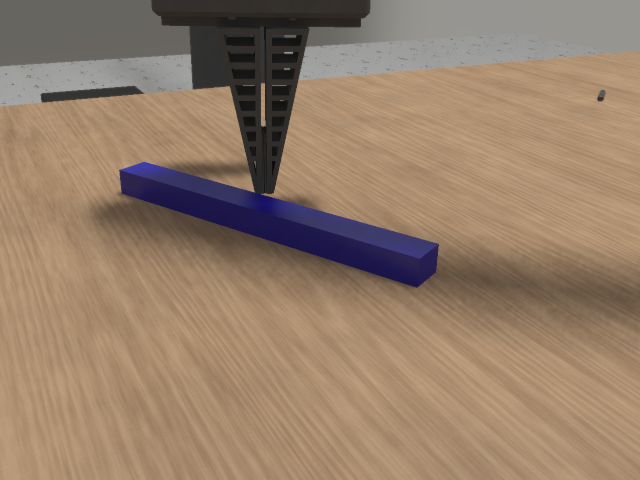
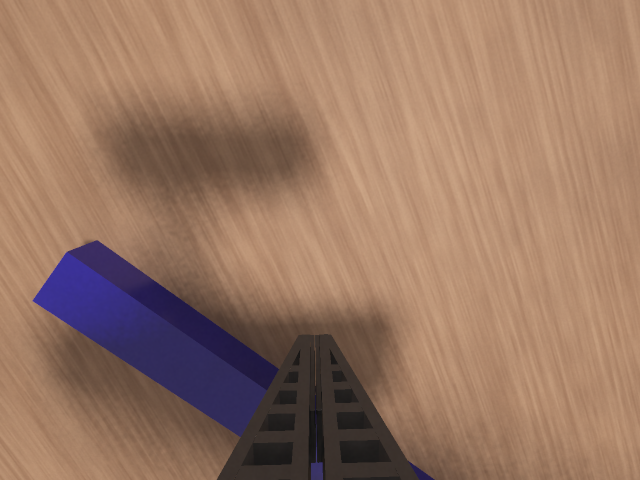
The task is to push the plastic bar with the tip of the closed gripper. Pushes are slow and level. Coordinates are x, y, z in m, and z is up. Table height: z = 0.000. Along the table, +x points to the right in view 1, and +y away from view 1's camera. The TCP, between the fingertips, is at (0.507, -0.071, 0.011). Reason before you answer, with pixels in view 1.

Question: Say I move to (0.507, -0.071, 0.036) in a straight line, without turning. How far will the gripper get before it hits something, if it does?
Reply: Path of the gripper's tip: (264, 189) to (263, 152)
Height above the table: 0.011 m to 0.036 m
Nothing is in the way.
Answer: All the way
